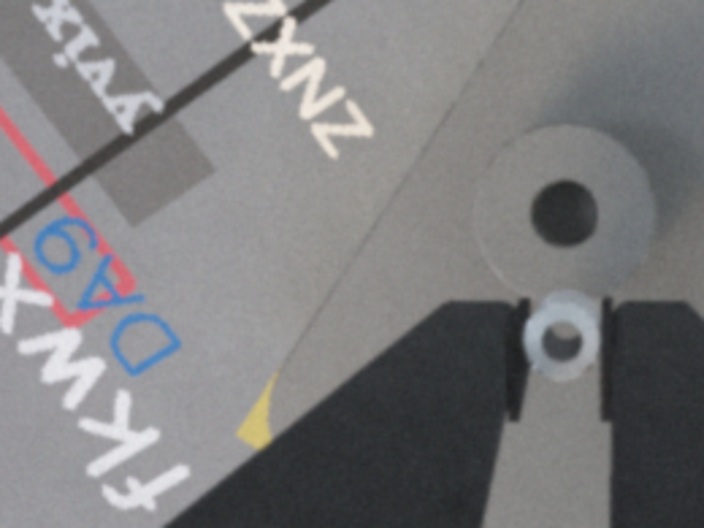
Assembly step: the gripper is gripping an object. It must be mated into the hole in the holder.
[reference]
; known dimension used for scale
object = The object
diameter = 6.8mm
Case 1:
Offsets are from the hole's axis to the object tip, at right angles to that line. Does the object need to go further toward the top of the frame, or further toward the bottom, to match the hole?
Further toward the top
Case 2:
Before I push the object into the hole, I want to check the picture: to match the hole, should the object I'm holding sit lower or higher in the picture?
higher
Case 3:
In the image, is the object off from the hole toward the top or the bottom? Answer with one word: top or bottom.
bottom
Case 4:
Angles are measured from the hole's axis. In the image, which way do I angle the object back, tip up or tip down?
Tip up
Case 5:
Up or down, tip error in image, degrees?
Down 2°
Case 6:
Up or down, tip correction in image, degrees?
Up 2°
